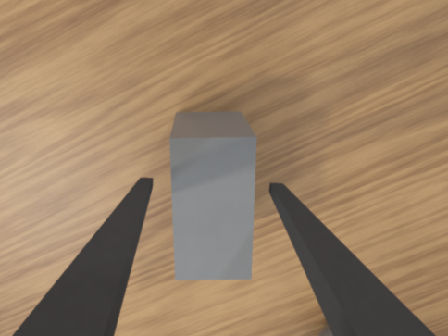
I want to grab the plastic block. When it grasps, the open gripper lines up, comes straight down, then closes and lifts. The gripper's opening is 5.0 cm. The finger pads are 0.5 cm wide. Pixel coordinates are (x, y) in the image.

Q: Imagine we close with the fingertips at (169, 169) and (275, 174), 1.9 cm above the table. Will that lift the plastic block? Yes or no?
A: Yes
